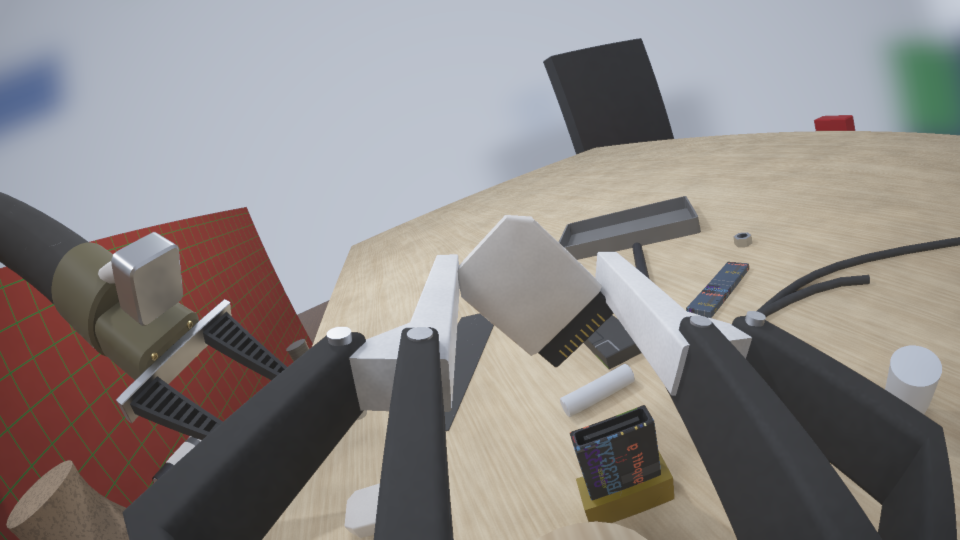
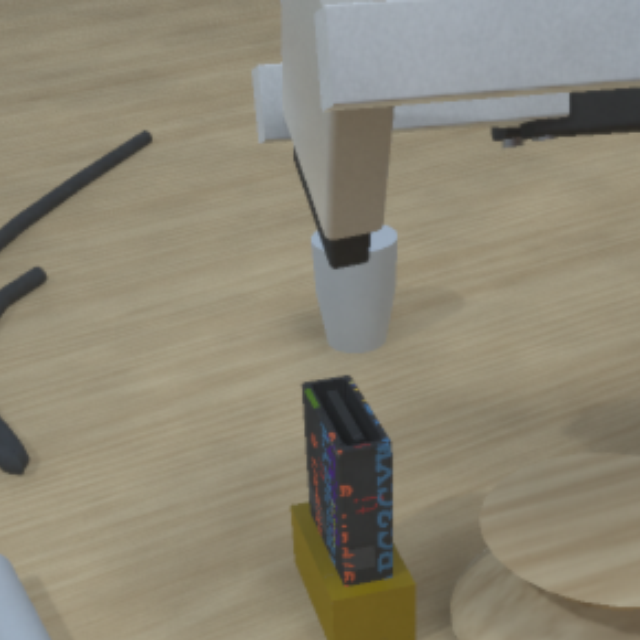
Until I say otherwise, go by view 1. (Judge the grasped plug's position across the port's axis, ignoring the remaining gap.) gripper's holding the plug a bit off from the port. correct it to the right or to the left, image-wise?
to the right

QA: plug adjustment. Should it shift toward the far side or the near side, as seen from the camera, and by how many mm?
Near side, 1.3 mm

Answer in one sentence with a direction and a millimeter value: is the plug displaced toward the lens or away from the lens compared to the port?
It is displaced 1.3 mm away from the lens.

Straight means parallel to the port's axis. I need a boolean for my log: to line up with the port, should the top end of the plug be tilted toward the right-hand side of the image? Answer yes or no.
yes
